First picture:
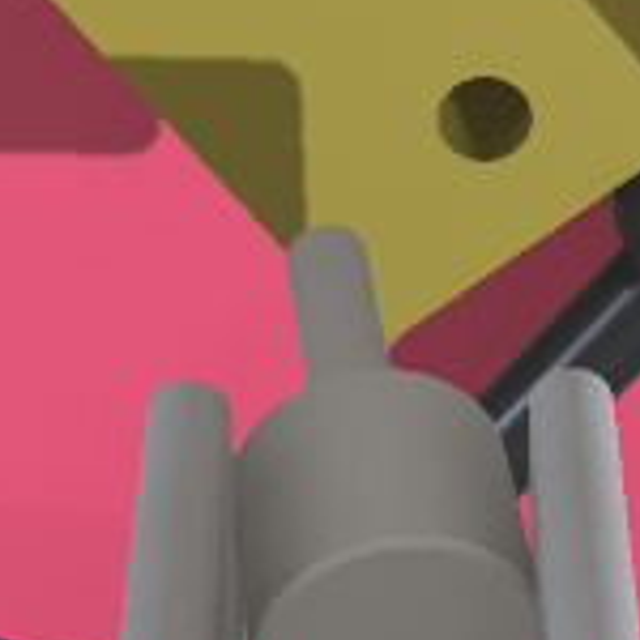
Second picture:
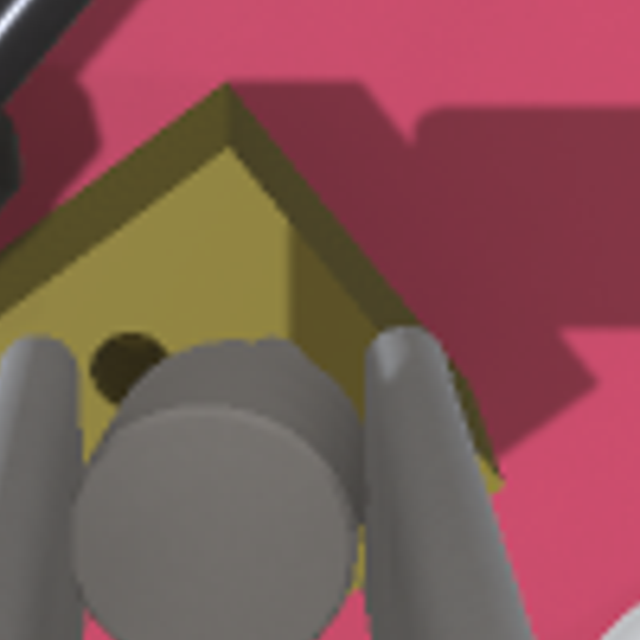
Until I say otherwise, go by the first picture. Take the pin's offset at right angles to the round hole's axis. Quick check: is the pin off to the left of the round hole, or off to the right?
It's off to the left.
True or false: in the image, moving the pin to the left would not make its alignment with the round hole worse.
False
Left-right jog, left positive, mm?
-11.2 mm
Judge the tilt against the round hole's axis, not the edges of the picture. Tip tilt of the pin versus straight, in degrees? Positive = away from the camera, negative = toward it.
-5°
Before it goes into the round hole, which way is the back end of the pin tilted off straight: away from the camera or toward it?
The back end is tilted 5° away from the camera.
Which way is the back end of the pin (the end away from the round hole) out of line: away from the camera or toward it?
Away from the camera
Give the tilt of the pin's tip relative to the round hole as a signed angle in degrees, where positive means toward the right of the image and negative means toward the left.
-7°
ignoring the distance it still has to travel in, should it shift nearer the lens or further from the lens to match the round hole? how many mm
nearer the lens, 4.1 mm
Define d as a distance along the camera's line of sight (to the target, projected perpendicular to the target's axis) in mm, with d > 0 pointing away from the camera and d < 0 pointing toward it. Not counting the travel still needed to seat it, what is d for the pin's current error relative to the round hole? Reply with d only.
4.1
